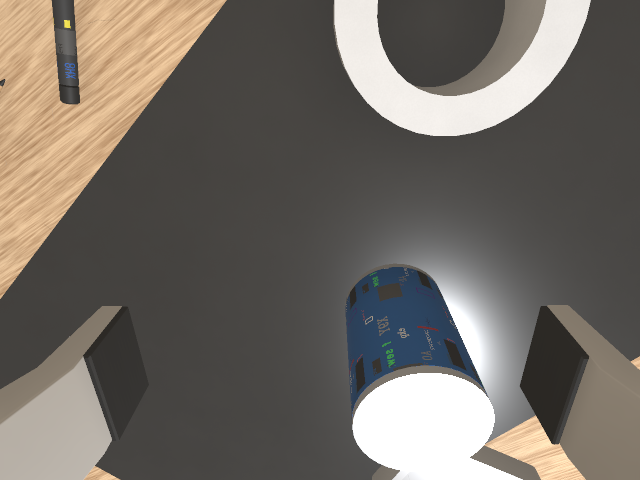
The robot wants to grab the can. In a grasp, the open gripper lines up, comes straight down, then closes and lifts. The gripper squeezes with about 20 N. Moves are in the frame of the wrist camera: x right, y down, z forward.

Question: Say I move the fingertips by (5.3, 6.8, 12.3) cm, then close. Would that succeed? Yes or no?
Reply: Yes

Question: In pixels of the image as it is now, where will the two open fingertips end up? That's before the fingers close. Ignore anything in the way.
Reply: (341, 412) and (508, 413)

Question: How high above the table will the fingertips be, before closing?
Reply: 10.6 cm

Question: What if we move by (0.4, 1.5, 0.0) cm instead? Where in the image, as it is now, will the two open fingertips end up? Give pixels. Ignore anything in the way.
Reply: (158, 414) and (547, 416)
